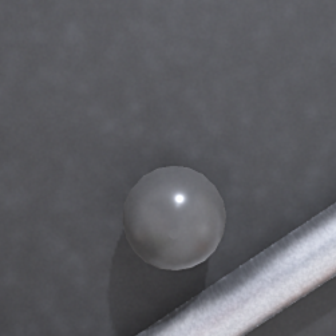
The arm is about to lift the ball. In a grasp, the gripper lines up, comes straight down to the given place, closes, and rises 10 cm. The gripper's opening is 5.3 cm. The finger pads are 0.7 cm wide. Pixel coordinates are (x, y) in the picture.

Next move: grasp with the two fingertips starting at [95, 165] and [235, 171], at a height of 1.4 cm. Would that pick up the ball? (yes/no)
no
